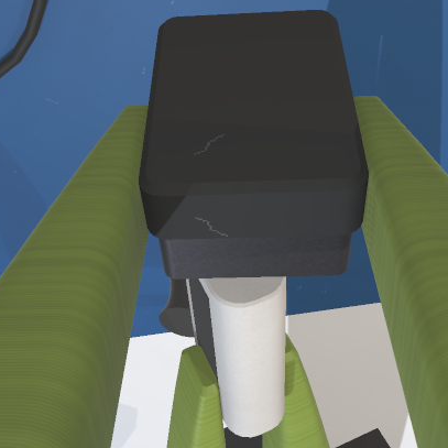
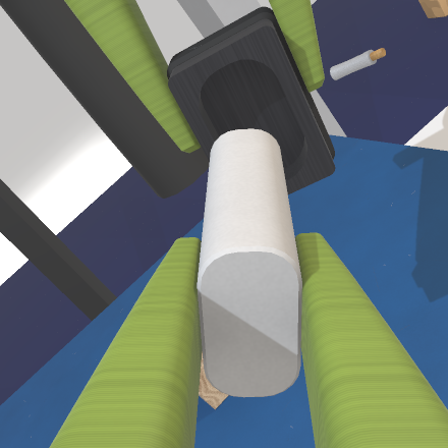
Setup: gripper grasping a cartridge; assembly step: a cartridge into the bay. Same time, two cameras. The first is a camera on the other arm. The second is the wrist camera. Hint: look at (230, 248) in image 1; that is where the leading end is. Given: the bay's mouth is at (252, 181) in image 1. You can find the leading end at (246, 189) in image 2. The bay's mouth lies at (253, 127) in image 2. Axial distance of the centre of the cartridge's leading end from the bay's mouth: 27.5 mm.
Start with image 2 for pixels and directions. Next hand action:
Roll the cartridge 24 degrees anticlockwise, as seen from its rear end. Move the cartridge 2.9 mm to the right and 7.6 mm nearer to the camera. Then guide it straight in.
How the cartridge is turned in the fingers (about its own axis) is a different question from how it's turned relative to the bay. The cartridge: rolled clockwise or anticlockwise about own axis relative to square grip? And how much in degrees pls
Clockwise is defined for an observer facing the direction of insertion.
0 degrees
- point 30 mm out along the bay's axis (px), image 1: (255, 274)
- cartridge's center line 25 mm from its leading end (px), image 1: (234, 310)
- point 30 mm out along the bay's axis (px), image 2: (256, 164)
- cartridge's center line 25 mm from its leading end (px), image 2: (247, 233)
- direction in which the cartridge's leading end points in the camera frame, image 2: [0.05, -0.53, 0.85]
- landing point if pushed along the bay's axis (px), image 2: (245, 153)
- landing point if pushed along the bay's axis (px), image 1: (224, 162)
